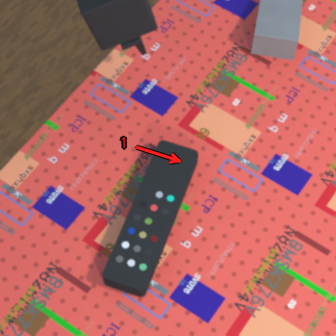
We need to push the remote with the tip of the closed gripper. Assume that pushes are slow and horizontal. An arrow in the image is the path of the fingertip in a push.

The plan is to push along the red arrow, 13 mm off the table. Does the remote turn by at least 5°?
Yes.
